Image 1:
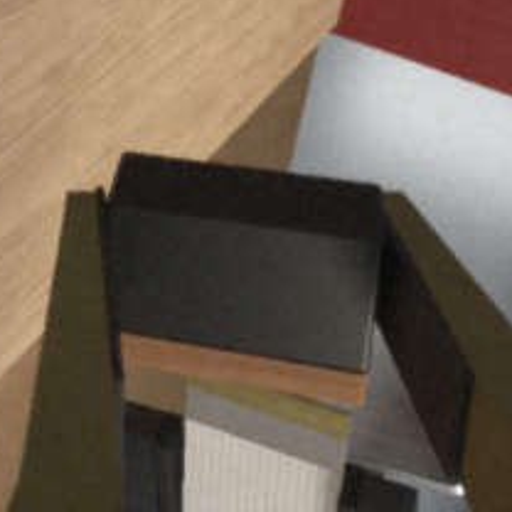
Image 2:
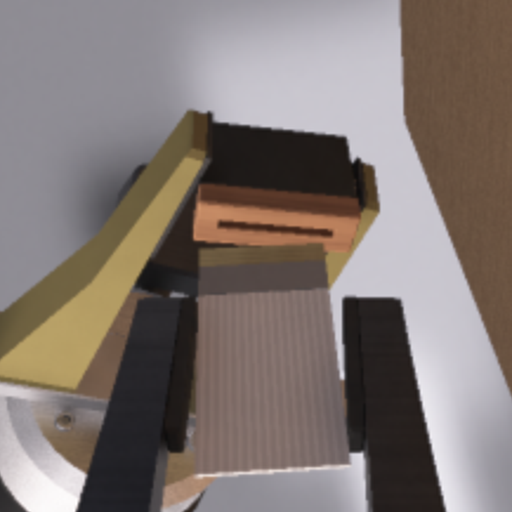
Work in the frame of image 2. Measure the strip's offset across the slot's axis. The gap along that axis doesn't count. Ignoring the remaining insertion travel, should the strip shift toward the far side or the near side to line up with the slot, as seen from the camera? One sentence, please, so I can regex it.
It should shift toward the far side.
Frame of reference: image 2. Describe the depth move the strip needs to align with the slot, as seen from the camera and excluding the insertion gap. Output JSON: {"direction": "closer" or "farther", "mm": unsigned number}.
{"direction": "farther", "mm": 6}
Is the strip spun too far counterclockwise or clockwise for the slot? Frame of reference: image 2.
Counterclockwise
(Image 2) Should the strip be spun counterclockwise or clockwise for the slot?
Clockwise
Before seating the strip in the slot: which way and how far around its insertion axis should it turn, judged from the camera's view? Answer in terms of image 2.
clockwise 11°
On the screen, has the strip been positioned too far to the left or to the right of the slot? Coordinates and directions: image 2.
It has been positioned too far to the left.
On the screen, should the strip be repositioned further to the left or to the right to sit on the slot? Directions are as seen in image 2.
It should be repositioned further to the right.
